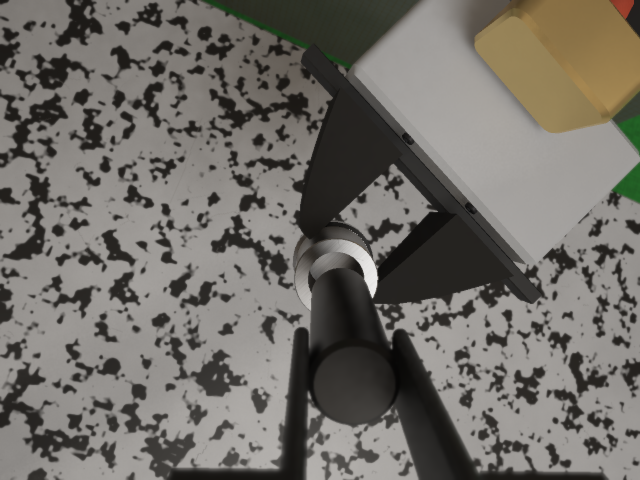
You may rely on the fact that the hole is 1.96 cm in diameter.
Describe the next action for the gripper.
It's lined up and straight, so push it straight in.
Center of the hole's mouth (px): [336, 279]
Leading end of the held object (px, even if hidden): [340, 295]
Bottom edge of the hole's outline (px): [336, 307]
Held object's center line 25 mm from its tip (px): [344, 321]
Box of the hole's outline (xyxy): [308, 252, 364, 306]
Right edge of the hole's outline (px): [364, 279]
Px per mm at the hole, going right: 2.9
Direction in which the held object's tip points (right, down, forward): [-0.01, -0.17, 0.99]
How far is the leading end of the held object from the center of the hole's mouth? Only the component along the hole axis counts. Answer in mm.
Unclear when looking along the axis: about 17 to 36 mm. A side view would settle it.
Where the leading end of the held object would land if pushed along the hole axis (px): [337, 278]
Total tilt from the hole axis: 0.4°
